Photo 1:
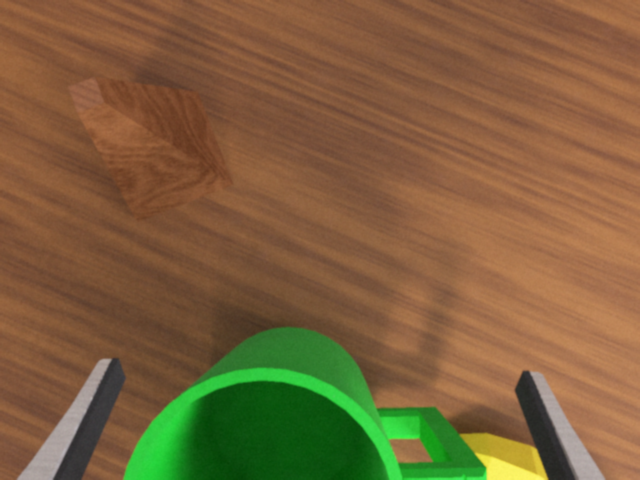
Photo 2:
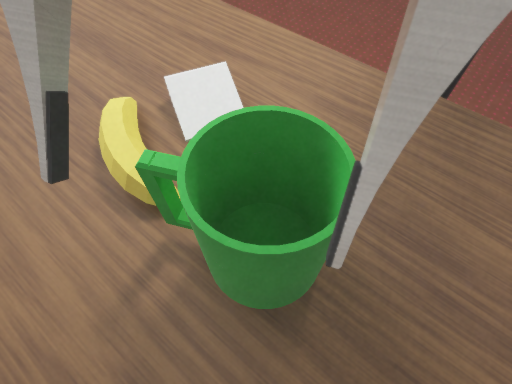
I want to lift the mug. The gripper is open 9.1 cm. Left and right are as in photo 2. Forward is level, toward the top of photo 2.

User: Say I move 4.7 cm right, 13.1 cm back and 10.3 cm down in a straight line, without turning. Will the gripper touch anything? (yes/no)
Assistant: no
